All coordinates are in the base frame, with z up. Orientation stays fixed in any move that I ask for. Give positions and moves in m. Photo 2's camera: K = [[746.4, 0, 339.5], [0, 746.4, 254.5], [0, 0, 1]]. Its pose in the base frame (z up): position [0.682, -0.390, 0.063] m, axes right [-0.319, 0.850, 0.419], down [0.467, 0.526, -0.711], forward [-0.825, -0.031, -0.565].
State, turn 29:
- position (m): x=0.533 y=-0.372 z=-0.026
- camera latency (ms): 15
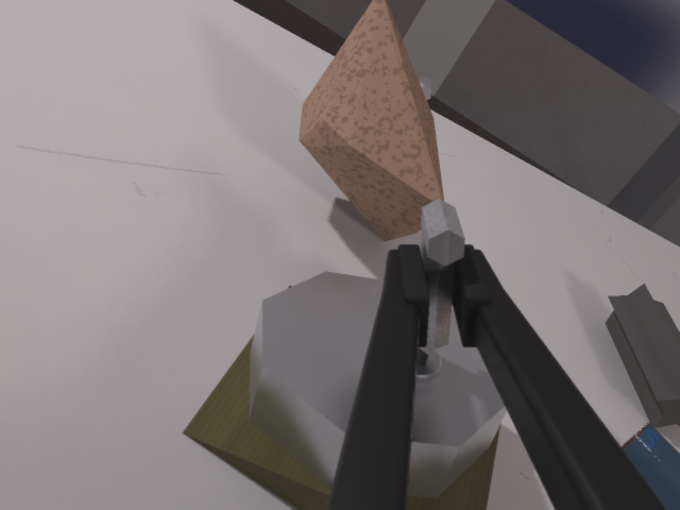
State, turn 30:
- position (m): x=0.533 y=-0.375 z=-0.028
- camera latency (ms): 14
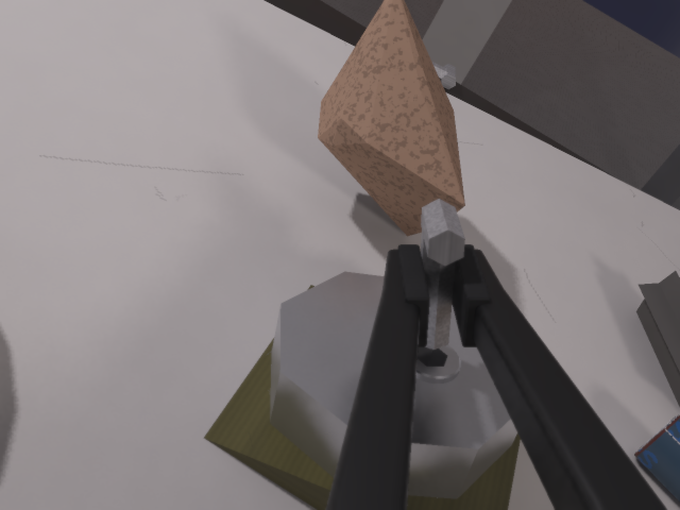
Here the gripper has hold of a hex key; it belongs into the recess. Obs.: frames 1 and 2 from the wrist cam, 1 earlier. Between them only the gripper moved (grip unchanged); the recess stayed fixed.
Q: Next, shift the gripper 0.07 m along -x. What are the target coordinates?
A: x=0.463 y=-0.375 z=-0.028

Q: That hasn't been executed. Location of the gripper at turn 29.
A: x=0.533 y=-0.372 z=-0.026

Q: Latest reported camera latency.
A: 14 ms

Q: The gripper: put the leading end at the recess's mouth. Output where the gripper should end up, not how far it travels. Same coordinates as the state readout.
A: x=0.535 y=-0.373 z=-0.031
